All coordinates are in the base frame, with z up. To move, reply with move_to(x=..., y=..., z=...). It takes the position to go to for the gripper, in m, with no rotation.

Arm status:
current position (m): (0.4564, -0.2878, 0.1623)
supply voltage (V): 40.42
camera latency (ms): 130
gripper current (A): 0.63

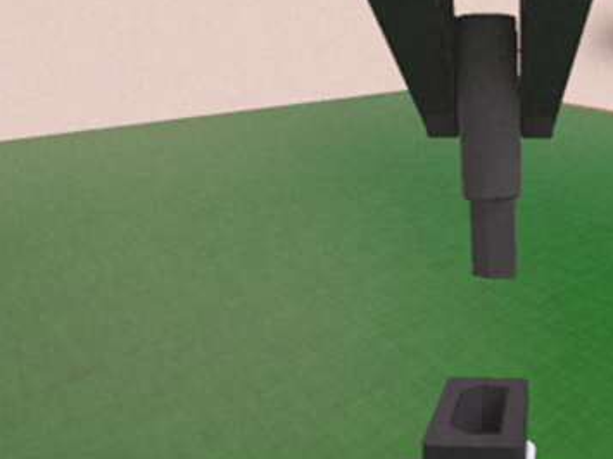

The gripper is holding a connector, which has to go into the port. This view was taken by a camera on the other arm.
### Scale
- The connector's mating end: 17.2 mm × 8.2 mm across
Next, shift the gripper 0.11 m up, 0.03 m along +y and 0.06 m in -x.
move_to(x=0.3964, y=-0.2578, z=0.2723)
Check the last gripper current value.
0.63 A
